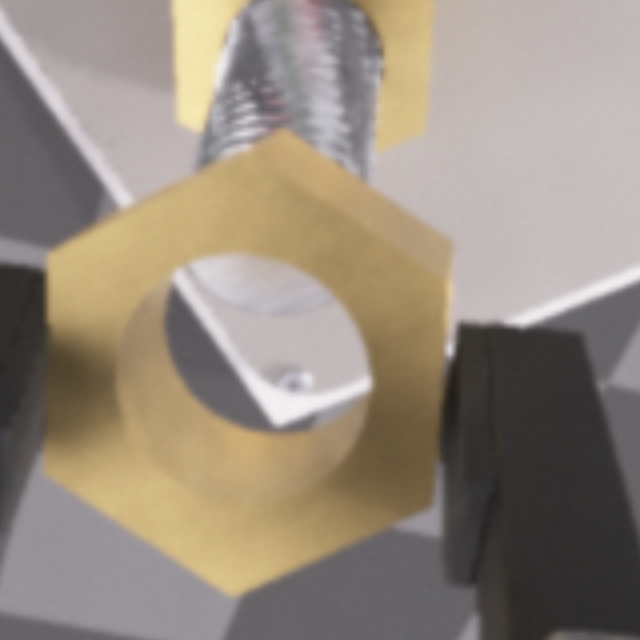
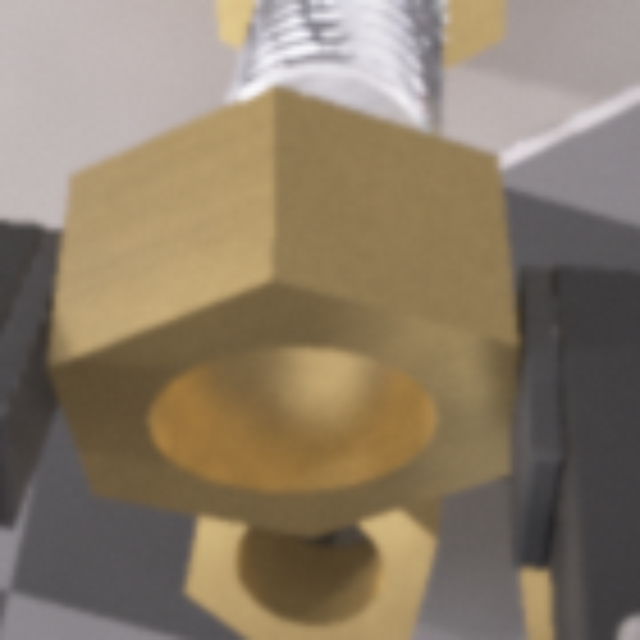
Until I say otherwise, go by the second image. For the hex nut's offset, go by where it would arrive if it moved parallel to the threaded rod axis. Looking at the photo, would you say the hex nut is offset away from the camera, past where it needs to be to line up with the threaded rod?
No
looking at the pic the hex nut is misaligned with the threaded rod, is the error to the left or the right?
to the left
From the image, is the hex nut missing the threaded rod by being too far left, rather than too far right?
Yes
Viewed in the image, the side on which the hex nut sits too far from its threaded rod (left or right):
Left
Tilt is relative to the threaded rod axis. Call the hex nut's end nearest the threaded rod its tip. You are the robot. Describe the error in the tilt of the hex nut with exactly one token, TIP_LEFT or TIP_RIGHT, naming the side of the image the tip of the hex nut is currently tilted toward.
TIP_LEFT
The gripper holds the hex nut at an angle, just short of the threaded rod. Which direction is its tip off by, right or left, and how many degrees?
Left, 8 degrees
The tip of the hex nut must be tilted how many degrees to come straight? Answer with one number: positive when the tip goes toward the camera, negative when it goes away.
-19°
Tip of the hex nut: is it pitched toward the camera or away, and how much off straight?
Toward, 19°
